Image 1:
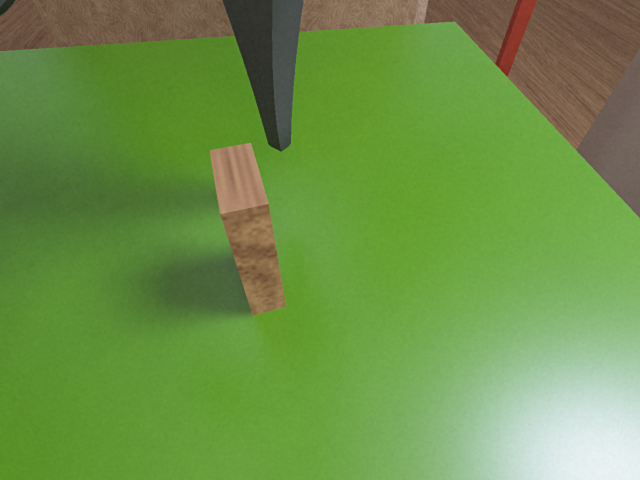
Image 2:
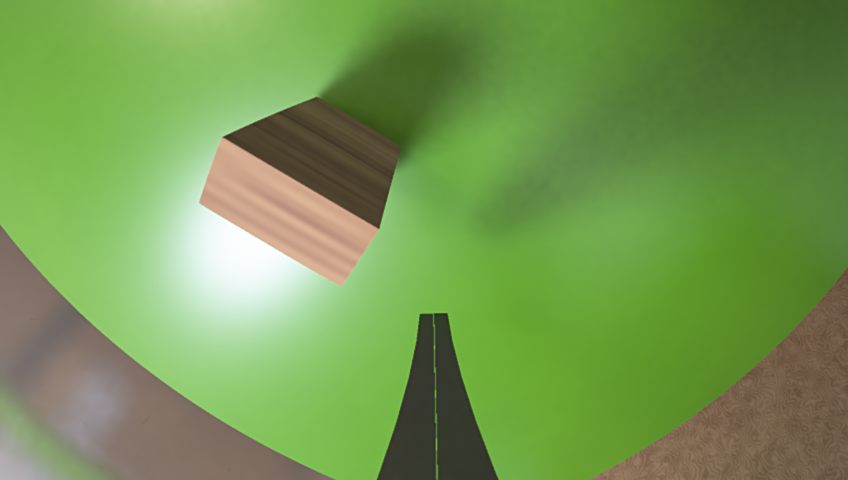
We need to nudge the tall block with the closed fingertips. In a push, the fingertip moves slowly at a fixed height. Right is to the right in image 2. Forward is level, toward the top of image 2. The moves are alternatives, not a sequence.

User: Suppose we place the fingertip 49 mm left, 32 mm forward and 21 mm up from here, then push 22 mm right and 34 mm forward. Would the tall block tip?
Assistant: Yes.

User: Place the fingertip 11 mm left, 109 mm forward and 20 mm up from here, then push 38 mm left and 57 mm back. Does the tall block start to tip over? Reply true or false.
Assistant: true
